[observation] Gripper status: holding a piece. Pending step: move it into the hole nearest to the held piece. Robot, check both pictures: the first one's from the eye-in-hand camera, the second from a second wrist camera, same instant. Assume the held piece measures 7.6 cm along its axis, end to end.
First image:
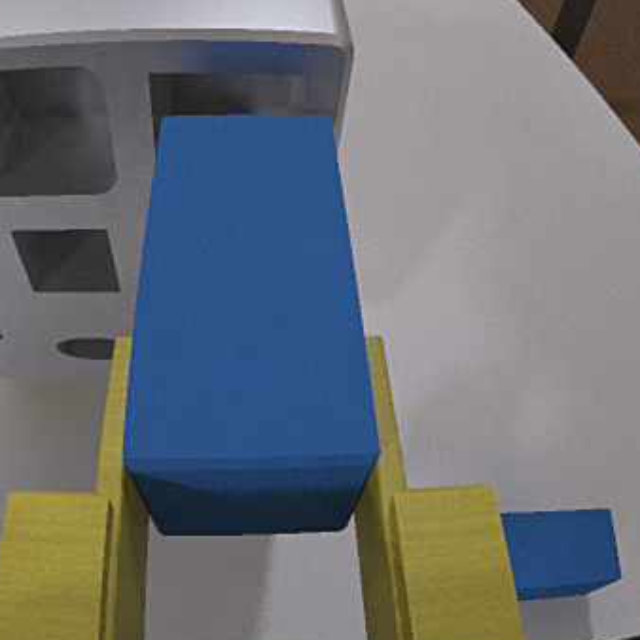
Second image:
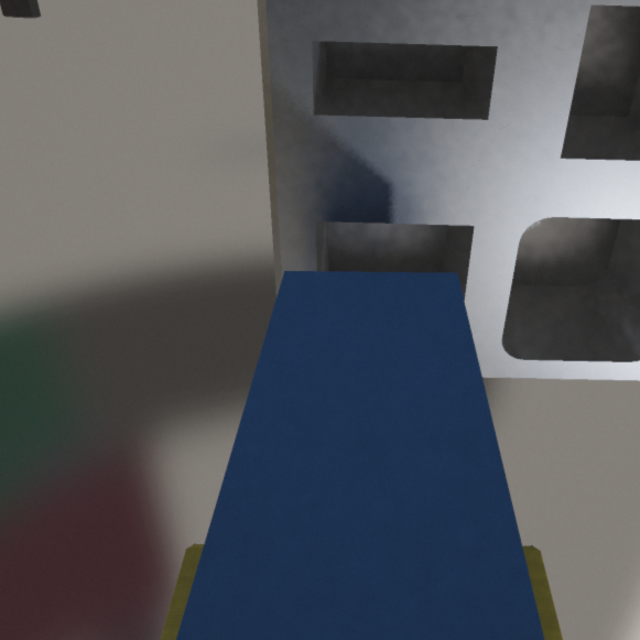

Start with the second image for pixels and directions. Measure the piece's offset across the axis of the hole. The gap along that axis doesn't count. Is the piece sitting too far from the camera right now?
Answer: Yes

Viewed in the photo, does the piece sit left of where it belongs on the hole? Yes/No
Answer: Yes
